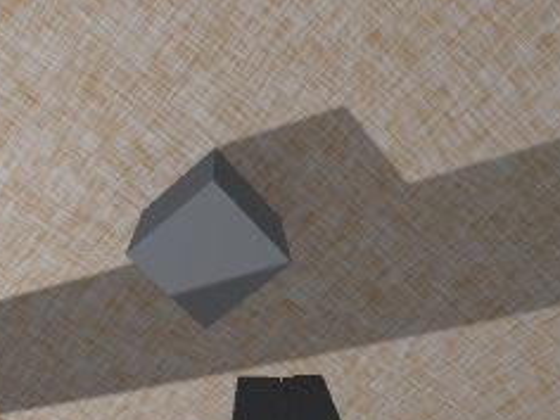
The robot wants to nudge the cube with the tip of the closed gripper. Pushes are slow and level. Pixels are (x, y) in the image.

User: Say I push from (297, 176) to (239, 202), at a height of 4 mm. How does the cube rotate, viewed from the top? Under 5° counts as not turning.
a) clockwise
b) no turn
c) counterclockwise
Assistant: b
